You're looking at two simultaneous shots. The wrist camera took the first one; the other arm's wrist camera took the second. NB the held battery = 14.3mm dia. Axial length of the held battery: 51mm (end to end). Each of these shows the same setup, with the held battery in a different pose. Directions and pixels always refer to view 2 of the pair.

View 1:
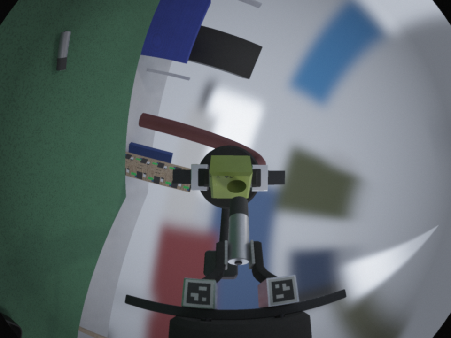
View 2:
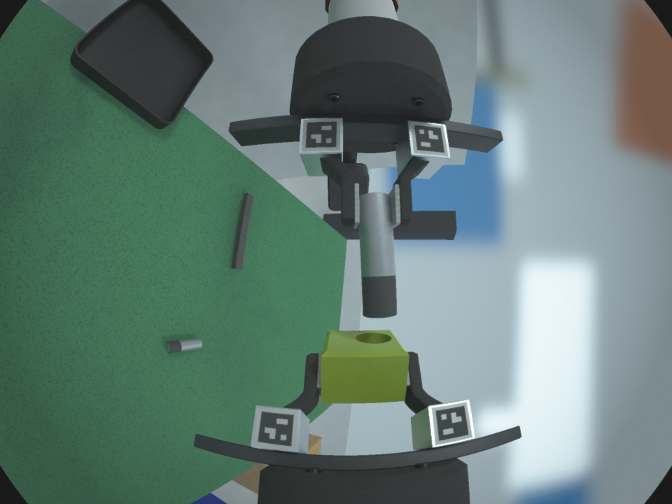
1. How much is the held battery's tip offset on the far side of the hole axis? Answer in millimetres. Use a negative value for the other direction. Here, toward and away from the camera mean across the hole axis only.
-4.9

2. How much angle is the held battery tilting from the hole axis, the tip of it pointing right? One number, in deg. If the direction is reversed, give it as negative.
3
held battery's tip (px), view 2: (379, 315)
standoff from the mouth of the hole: 11.4 mm

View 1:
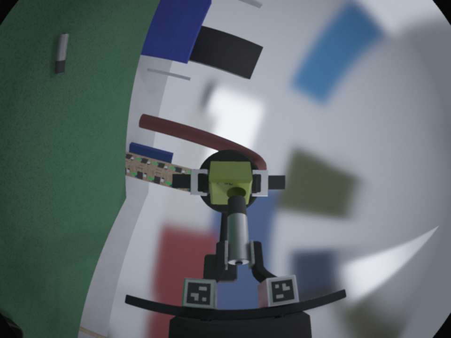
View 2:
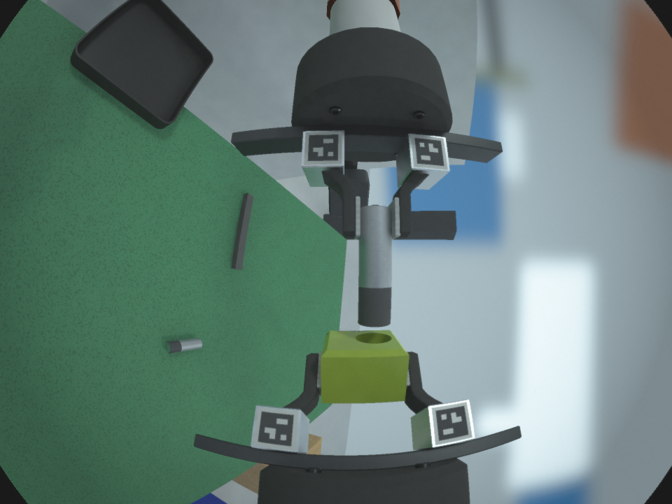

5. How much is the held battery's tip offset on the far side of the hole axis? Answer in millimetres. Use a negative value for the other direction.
-0.5

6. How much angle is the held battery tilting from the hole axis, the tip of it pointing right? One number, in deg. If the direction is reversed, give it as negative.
0
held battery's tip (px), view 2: (374, 323)
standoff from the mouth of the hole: 6.7 mm

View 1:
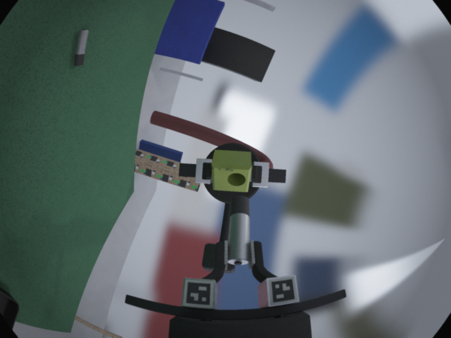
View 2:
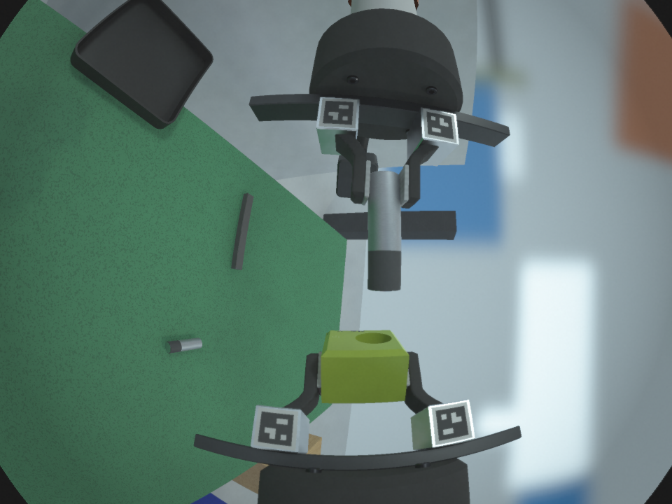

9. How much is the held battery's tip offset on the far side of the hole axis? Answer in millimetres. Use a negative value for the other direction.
-0.9

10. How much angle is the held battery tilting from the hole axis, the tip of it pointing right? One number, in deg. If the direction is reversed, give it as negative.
0
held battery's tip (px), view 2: (384, 289)
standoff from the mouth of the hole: 21.8 mm
